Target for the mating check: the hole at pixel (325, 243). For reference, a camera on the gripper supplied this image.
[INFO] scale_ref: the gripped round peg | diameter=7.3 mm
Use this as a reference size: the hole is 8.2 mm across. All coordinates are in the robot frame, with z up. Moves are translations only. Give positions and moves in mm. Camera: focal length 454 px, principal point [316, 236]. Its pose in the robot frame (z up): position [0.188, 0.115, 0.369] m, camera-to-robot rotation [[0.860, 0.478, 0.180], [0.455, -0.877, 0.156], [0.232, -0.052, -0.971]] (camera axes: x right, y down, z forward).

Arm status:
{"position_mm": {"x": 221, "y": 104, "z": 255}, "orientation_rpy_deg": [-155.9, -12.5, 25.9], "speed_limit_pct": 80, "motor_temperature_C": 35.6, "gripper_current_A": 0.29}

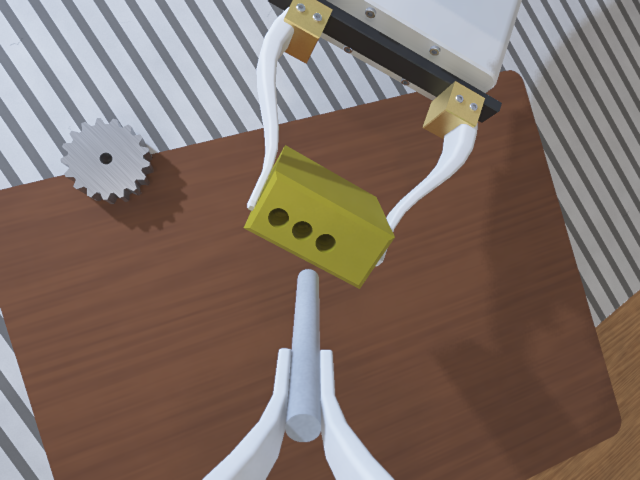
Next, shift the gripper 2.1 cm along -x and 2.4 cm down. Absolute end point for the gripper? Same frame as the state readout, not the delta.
{"x": 200, "y": 104, "z": 231}
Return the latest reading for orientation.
[-155.9, -12.5, 25.9]
